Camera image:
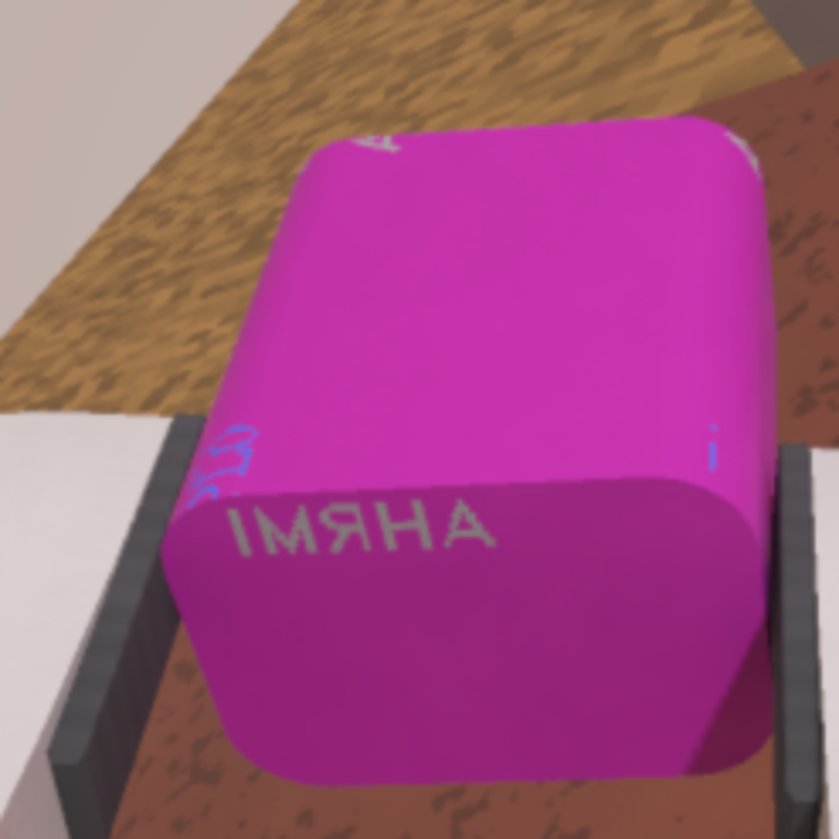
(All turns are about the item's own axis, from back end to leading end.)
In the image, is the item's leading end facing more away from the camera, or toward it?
away
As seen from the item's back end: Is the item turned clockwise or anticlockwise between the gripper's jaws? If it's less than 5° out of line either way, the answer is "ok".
anticlockwise
